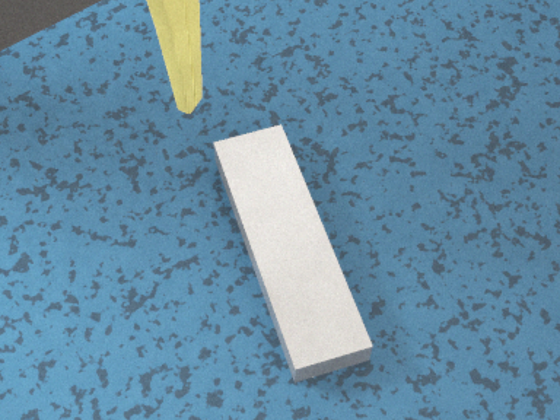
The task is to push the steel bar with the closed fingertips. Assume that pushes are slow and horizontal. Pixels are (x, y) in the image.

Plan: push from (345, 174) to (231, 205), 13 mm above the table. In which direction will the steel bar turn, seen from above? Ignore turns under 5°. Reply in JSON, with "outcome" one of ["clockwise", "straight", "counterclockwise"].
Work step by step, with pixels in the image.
In the image, it goes mostly left.
The center of mass is at (287, 246).
The push's line passes above the center of mass.
Pushing left, above the center of mass, turns it counterclockwise.
Answer: {"outcome": "counterclockwise"}
